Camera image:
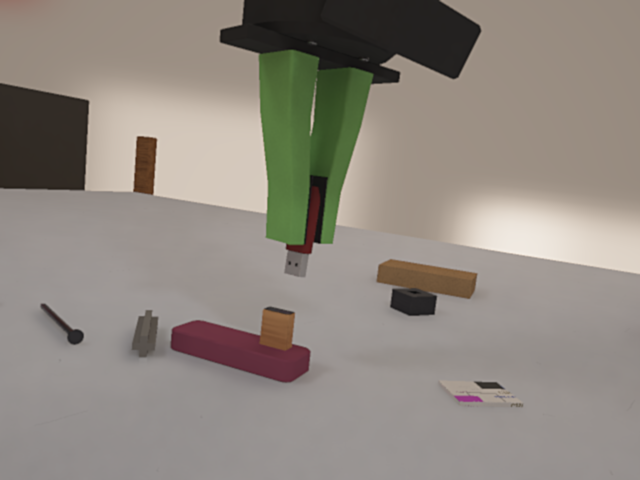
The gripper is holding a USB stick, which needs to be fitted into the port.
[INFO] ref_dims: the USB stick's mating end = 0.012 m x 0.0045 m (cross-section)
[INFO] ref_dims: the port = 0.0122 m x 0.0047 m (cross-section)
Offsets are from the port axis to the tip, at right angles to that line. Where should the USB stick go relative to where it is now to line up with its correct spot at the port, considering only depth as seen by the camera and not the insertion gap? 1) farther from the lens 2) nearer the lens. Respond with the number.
2

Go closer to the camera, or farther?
Closer.

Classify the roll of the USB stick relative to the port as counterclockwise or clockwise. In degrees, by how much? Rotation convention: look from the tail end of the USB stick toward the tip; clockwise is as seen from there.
23 degrees clockwise

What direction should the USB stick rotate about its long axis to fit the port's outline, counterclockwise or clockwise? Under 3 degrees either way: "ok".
counterclockwise

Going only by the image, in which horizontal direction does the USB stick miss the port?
Rightward

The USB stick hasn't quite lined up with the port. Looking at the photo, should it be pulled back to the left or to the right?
It should be pulled back to the left.

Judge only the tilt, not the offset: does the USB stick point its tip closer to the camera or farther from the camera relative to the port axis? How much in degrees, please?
6 degrees closer

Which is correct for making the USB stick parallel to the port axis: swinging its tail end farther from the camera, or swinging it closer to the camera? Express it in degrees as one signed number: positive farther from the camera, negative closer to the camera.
-6

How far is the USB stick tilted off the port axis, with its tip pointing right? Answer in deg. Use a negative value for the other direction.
-3
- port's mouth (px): (279, 310)
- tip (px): (294, 275)
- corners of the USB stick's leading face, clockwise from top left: (283, 273), (290, 273), (305, 277), (298, 277)
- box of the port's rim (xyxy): [265, 307, 292, 314]
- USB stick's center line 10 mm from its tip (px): (297, 255)
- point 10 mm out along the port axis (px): (281, 290)
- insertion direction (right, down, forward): [-0.11, 0.99, 0.13]
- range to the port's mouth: 26.7 cm
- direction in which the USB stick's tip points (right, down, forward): [-0.16, 0.99, 0.03]
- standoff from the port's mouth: 15.9 mm
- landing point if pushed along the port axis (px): (291, 305)
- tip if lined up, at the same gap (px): (282, 278)
